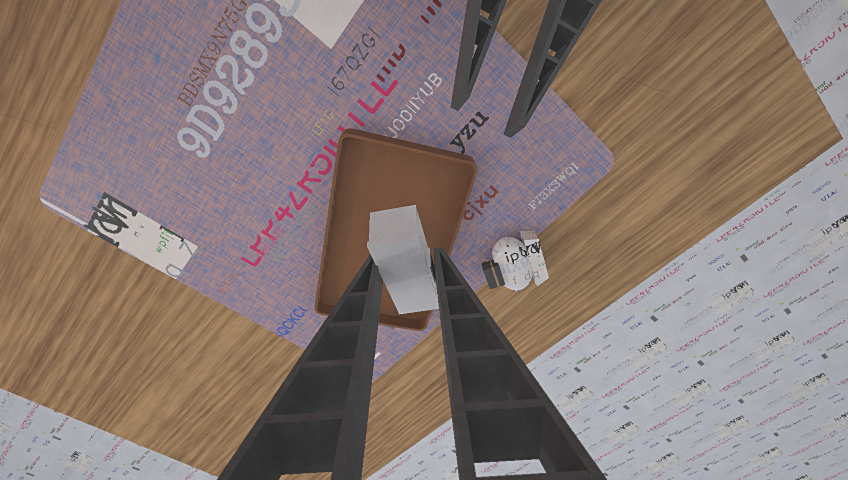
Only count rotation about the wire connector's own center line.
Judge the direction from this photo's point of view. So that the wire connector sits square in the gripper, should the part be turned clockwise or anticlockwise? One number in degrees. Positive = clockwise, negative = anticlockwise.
+8.5

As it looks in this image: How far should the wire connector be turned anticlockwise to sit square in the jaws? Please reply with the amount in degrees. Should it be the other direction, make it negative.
-8.5

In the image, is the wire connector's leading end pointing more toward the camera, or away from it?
away

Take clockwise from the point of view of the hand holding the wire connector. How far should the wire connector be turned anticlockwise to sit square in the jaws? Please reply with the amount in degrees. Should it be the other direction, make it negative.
-8.5

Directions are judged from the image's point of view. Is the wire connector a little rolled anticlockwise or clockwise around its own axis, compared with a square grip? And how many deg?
anticlockwise, 8.5°
